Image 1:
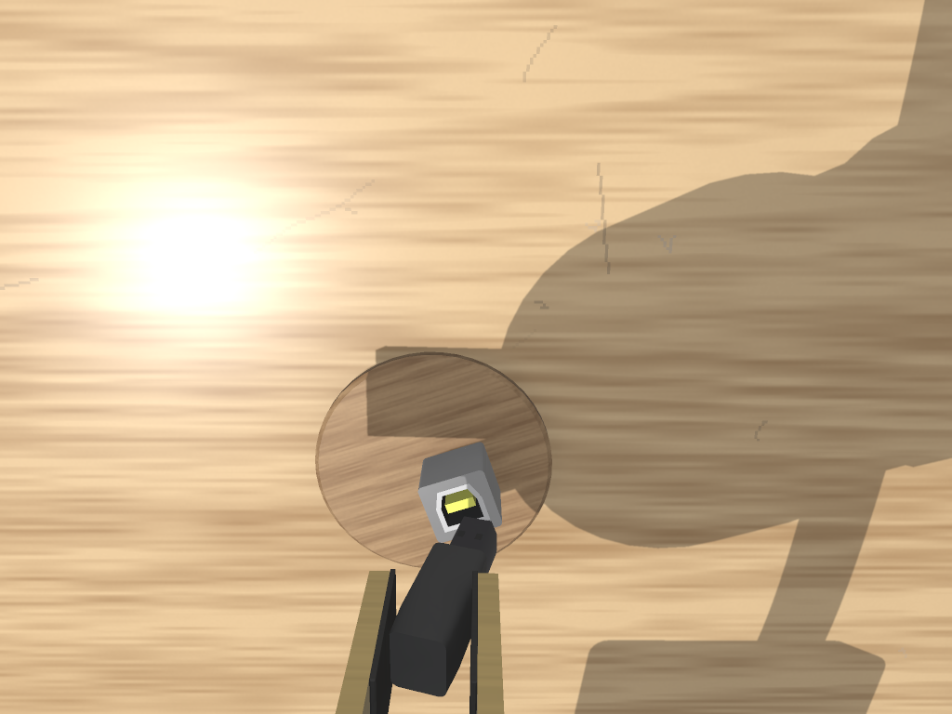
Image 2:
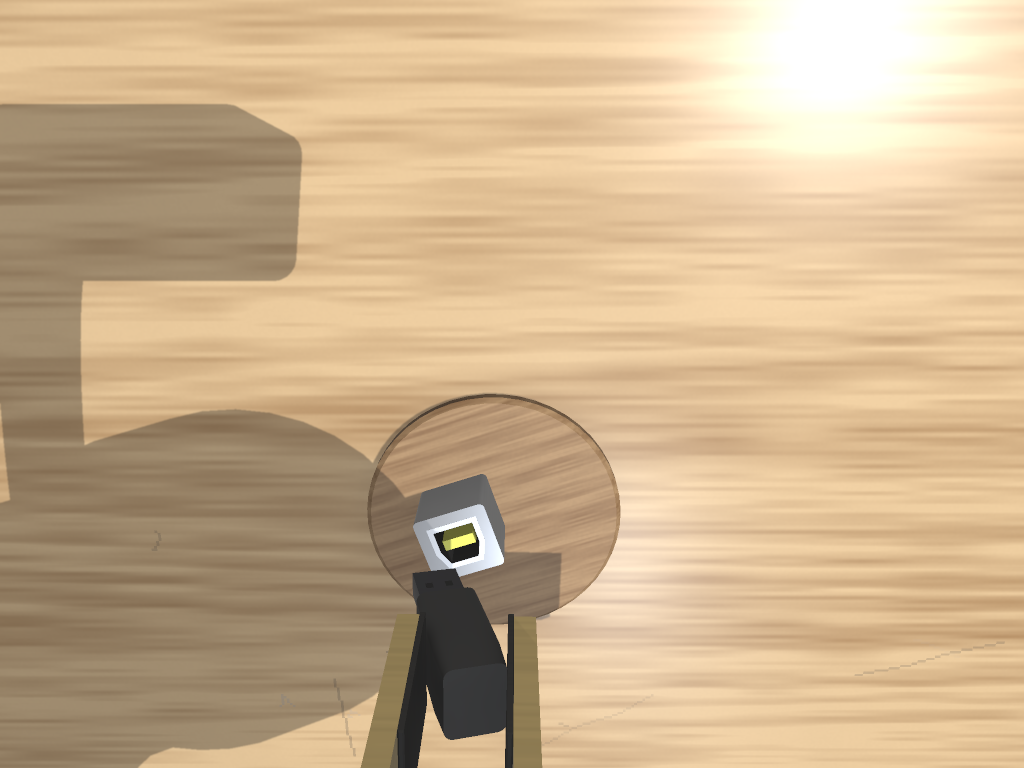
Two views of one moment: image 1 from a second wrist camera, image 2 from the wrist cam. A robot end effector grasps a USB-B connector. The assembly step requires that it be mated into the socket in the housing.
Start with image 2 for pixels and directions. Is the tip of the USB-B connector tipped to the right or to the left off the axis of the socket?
left

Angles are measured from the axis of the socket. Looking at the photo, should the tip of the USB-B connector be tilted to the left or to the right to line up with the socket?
To the right.

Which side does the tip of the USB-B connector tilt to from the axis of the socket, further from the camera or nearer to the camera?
further

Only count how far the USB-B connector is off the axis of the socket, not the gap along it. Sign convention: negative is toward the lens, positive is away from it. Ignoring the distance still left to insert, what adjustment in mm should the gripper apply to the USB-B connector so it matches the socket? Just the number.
-2.3

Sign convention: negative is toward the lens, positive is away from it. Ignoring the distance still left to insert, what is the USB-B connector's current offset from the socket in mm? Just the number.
2.3

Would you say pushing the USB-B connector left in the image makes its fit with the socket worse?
Yes

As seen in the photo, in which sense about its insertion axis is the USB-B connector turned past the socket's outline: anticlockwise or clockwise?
clockwise

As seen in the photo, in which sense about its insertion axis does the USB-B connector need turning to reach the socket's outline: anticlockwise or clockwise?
anticlockwise

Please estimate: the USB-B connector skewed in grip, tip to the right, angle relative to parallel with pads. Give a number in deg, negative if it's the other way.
-16
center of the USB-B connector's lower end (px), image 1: [477, 533]
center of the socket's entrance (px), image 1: [460, 507]
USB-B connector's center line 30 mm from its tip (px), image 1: [427, 642]
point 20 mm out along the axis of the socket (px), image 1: [457, 560]
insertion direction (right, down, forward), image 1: [0.00, -0.32, 0.95]
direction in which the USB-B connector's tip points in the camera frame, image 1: [0.27, -0.38, 0.88]
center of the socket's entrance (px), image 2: [458, 543]
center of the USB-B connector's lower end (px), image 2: [434, 587]
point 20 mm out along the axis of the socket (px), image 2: [451, 601]
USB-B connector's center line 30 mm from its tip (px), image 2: [468, 681]
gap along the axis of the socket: 13.1 mm
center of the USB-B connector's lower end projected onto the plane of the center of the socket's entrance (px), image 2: [440, 551]
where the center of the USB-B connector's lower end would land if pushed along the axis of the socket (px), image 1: [477, 500]
